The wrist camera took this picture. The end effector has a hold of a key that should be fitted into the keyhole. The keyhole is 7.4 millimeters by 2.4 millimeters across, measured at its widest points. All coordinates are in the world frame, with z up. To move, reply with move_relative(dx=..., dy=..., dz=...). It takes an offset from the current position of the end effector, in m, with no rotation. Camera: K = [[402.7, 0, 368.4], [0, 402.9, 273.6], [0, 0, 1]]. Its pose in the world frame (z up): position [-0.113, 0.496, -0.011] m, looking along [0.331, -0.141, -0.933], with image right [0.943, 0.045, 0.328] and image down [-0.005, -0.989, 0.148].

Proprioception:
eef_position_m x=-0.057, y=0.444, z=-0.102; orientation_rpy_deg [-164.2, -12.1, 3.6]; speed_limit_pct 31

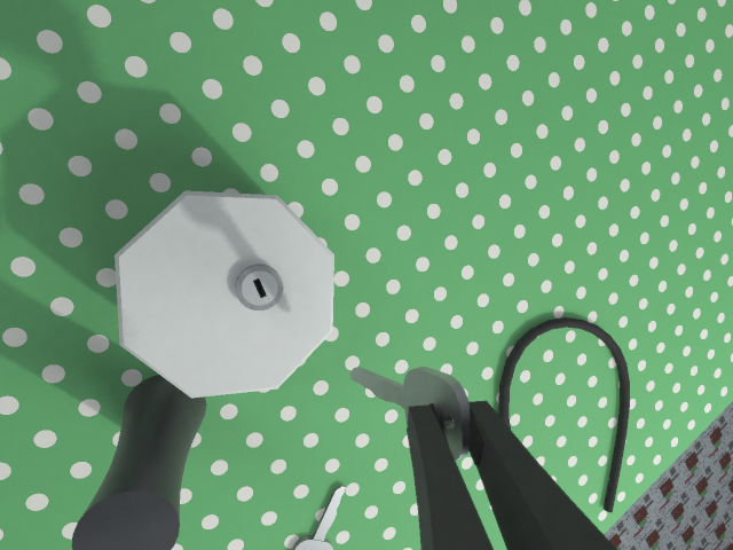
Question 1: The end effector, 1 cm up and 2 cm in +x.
move_relative(dx=0.020, dy=0.000, dz=0.010)
